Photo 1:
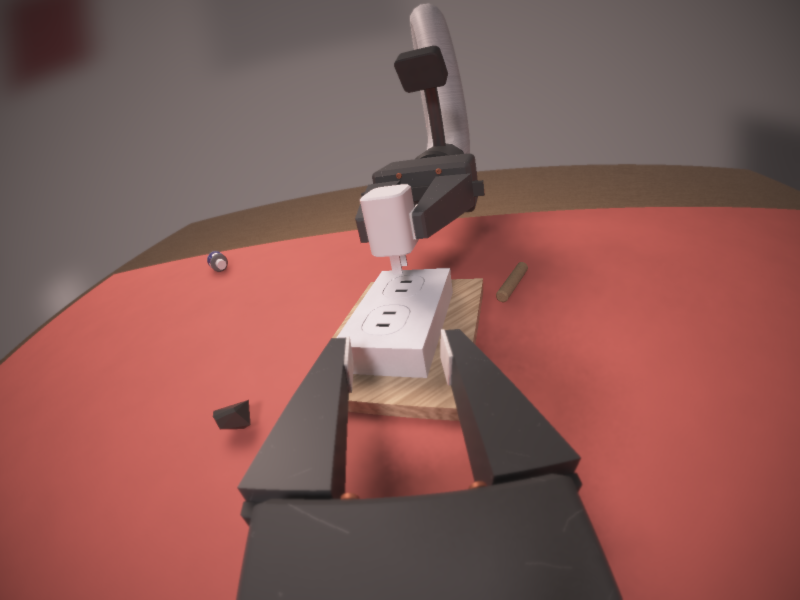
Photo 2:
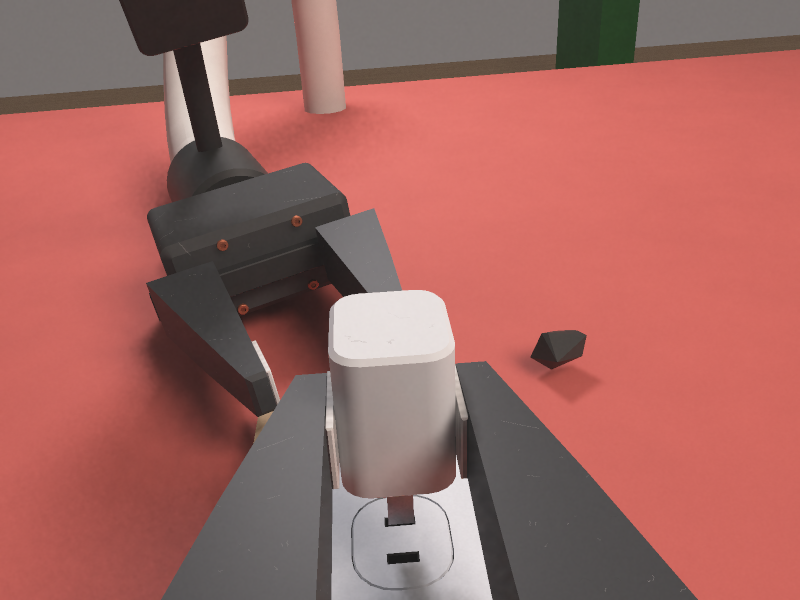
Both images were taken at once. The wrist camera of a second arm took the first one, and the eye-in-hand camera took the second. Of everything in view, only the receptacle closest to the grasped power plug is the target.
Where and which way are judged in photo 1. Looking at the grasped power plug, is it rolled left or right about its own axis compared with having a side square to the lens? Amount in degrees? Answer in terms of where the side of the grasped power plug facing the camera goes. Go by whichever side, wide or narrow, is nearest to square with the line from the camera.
20° left

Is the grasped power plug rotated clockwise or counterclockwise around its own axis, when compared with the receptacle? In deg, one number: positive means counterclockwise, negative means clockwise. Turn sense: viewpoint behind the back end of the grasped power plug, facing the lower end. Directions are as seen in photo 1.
0

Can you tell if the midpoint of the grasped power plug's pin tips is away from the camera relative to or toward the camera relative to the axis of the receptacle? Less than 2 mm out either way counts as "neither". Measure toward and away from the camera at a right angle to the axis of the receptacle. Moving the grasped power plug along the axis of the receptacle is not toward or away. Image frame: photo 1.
neither

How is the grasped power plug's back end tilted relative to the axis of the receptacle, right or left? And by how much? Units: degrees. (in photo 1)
0°

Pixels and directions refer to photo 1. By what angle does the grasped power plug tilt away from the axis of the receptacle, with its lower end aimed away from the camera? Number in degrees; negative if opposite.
0
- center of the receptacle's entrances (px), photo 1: (403, 286)
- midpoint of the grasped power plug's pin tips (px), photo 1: (400, 270)
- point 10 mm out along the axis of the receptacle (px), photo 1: (401, 272)
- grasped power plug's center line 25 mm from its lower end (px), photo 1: (393, 234)
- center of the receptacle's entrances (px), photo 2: (401, 538)
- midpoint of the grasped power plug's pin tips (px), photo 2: (399, 504)
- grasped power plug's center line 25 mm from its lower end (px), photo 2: (395, 425)
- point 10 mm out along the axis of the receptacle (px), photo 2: (399, 510)
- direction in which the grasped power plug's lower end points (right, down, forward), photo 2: [0.04, 0.88, 0.47]
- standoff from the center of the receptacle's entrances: 12 mm
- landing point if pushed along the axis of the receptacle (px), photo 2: (401, 538)
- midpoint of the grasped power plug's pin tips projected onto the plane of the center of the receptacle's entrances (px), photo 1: (403, 286)

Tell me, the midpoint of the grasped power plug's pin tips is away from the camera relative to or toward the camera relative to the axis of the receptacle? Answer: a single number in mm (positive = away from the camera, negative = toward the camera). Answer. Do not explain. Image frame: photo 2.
0
